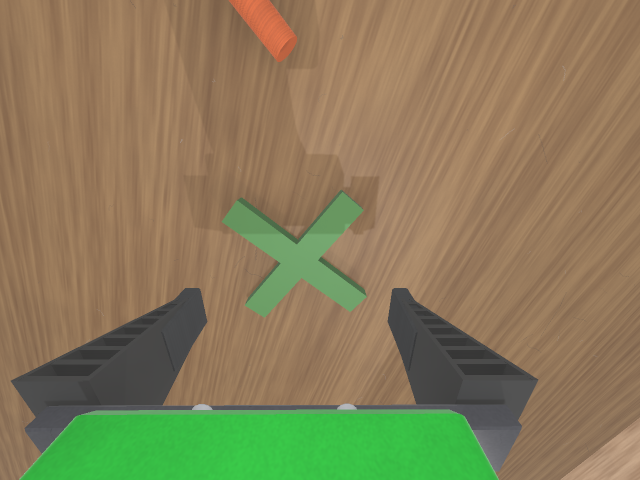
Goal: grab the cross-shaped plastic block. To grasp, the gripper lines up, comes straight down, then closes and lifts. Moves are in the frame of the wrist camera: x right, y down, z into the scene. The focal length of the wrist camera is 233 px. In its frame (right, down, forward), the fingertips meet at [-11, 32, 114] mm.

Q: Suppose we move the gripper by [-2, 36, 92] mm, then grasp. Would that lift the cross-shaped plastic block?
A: No
